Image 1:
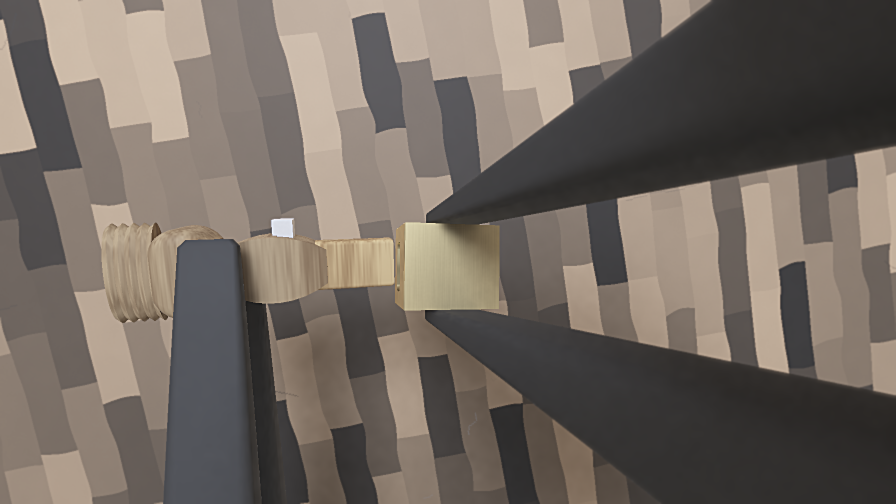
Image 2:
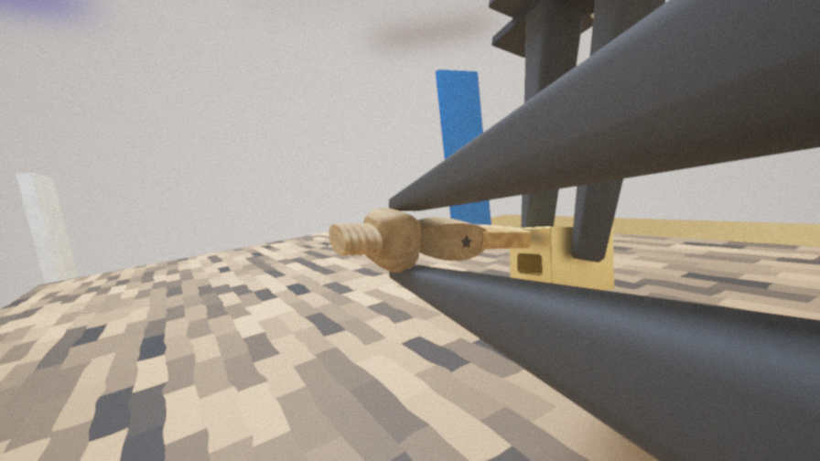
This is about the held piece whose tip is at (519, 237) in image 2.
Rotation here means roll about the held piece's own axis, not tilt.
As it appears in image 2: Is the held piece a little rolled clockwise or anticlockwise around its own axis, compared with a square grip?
clockwise
